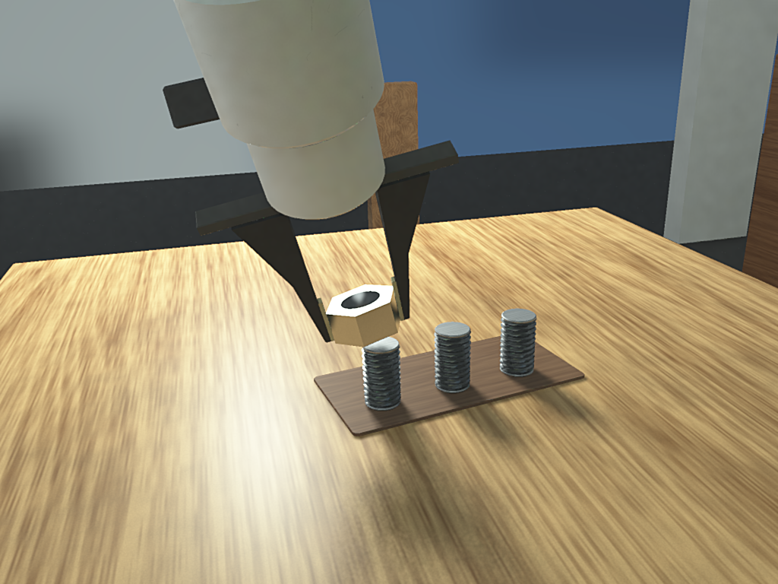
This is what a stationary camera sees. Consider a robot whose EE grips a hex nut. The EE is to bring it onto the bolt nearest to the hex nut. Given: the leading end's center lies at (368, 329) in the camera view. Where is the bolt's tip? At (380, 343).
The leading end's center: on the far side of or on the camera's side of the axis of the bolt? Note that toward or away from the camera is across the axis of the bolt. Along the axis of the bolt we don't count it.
camera's side
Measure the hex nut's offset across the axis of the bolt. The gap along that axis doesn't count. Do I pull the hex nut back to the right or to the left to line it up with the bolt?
right
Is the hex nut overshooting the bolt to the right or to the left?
left
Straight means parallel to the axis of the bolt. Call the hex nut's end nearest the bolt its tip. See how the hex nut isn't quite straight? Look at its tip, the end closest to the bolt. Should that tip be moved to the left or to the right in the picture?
Left
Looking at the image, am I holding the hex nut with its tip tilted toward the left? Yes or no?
No
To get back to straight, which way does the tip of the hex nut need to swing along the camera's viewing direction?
Toward the camera
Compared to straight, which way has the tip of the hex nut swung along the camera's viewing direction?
Away from the camera
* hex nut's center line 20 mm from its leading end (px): (360, 300)
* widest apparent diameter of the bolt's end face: 35 px
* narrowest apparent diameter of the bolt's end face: 15 px
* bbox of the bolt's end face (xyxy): [363, 336, 398, 351]
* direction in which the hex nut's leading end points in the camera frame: [0.24, 0.90, 0.38]
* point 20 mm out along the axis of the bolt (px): (379, 313)
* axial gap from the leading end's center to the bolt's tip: 12 mm
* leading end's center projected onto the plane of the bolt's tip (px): (369, 347)
